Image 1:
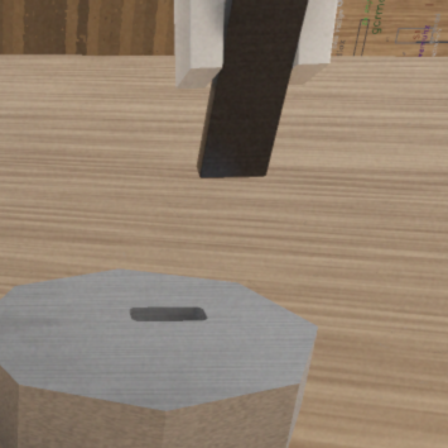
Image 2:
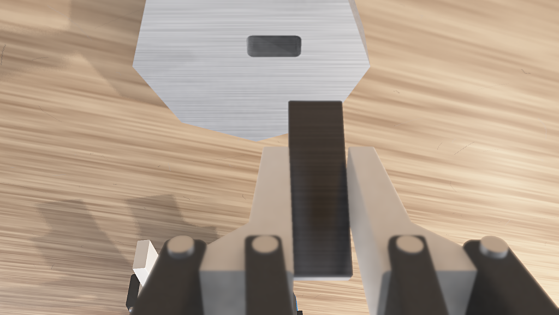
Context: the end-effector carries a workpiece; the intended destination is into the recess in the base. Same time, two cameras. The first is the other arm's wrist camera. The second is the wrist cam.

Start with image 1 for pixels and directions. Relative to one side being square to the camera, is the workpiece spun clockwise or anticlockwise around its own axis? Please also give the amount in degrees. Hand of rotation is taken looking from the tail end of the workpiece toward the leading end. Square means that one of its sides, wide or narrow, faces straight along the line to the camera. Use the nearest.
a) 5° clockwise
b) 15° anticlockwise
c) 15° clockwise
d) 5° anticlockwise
b

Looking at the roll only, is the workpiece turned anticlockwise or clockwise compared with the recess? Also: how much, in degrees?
0°

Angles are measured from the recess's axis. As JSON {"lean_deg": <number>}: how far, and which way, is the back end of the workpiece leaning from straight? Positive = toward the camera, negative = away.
{"lean_deg": 14}

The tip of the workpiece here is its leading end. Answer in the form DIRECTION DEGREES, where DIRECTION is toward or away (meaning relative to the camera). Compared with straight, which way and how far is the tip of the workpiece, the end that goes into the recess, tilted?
away 14

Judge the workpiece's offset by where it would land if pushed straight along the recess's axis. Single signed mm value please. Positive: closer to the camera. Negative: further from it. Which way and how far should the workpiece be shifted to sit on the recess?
8.6

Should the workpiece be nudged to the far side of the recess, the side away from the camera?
No

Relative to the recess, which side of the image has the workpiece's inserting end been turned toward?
Left

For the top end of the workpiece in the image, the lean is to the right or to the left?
right
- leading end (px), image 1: (230,172)
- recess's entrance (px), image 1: (167,314)
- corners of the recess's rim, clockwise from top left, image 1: (127,307), (202,306), (209,320), (132,321)
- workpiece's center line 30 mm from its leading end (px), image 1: (257,43)
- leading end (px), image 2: (314,104)
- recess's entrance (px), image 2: (274,46)
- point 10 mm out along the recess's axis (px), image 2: (273,66)
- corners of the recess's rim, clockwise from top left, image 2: (245,35), (301,35), (300,57), (247,57)
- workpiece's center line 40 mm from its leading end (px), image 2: (319,239)
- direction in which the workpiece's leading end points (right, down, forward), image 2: [0.00, -0.92, 0.40]
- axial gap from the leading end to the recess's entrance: 33.6 mm
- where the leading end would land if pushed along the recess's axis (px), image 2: (309,32)
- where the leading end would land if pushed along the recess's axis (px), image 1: (211,304)

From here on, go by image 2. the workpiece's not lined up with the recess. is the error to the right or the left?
to the right
